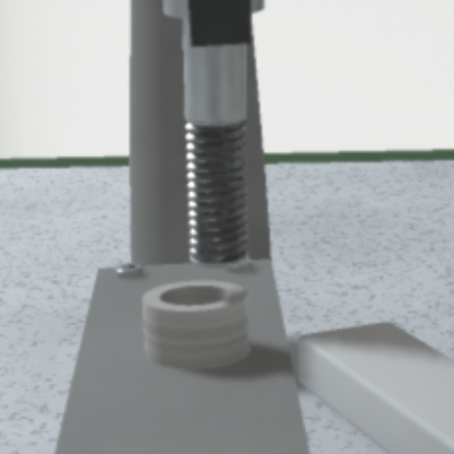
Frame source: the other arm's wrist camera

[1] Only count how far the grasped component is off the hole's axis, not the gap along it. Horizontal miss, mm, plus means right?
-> 3.4 mm

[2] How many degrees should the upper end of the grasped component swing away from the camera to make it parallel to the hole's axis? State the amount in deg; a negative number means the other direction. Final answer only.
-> 5

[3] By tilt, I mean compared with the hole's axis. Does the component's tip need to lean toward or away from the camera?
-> It needs to lean toward the camera.

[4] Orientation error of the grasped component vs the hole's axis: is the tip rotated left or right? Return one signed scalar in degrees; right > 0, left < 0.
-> -1

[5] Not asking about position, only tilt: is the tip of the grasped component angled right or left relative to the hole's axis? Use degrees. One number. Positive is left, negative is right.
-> 1
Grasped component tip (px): (218, 258)
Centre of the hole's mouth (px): (194, 295)
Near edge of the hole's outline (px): (194, 305)
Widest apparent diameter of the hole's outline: 71 px
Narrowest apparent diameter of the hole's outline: 20 px
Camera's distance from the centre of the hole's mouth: 18.8 cm
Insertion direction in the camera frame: [0.07, 0.92, 0.39]
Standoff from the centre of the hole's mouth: 4.6 mm
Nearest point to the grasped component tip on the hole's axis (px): (193, 261)
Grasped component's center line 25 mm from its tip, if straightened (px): (211, 64)
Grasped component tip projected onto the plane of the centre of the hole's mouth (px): (220, 292)
